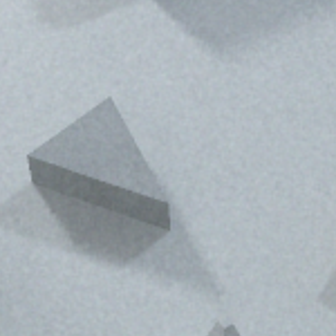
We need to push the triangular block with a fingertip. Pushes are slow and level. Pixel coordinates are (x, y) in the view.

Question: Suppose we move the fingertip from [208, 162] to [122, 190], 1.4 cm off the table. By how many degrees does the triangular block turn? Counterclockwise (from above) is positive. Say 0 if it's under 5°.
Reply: -30
